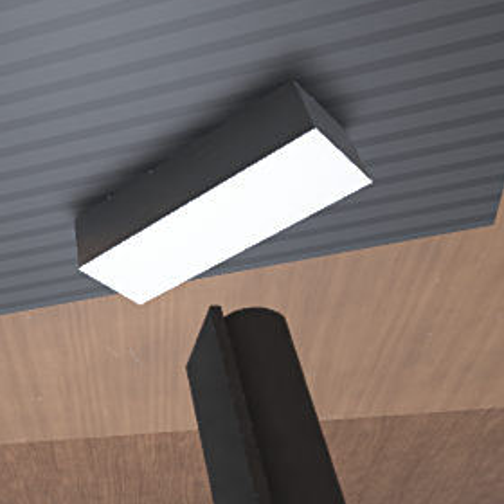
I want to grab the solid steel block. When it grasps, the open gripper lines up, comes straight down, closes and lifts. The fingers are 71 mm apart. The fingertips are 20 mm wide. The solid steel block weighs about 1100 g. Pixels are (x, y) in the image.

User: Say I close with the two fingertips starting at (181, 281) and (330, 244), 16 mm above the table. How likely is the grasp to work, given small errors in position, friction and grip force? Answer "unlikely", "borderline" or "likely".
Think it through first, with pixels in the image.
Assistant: Way in: clear.
Between the pads: nothing. They close 7 mm to the side of it.
Answer: unlikely
